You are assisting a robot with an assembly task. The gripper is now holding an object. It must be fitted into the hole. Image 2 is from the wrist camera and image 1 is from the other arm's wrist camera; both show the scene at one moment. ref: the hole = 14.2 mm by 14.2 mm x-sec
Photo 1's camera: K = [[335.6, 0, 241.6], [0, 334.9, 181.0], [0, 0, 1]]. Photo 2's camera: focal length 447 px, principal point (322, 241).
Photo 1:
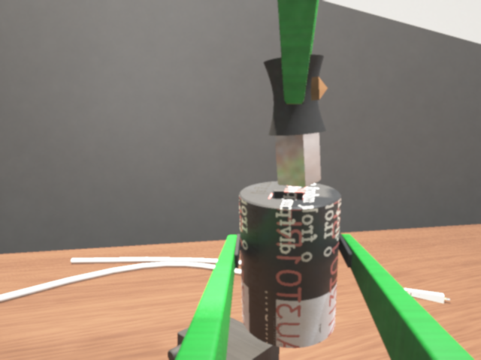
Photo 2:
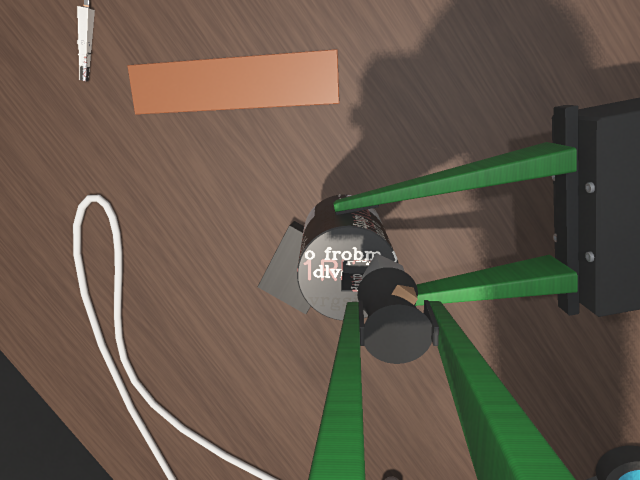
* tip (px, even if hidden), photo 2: (381, 270)
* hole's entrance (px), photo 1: (287, 194)
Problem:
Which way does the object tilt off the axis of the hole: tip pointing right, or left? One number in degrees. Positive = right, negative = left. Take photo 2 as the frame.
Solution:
+1.4
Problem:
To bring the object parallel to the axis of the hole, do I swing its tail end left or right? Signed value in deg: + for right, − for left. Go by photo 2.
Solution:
+1.4
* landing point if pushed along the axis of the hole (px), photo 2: (379, 264)
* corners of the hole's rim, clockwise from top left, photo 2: (342, 261), (374, 261), (372, 290), (341, 290)
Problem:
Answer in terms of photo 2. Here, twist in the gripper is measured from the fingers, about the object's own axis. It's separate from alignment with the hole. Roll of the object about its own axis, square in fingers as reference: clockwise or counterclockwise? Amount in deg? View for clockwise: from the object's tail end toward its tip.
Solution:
clockwise, 28.8°
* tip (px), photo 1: (299, 182)
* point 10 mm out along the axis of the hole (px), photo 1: (287, 173)
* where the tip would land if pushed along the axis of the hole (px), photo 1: (299, 201)
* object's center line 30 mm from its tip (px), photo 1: (295, 109)
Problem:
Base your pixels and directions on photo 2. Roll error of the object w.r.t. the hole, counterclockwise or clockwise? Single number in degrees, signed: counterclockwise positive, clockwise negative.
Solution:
-25.9
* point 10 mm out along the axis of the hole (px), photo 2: (359, 285)
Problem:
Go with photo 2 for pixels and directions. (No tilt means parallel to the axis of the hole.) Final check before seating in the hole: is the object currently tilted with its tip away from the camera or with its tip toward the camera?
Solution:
It is tilted with its tip 3.5° toward the camera.
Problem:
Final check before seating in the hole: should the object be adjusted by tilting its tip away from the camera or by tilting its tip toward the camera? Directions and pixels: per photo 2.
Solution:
It should be adjusted by tilting its tip 3.5° away from the camera.
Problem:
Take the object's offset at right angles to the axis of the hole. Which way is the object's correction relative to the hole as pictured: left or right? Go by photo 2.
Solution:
Left
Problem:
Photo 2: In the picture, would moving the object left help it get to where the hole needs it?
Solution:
Yes
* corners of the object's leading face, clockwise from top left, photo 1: (279, 185), (294, 178), (319, 180), (305, 187)
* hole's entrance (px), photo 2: (357, 276)
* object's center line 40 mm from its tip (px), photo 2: (394, 320)
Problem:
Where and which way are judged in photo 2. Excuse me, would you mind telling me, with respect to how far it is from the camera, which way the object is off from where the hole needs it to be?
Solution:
Too near the camera
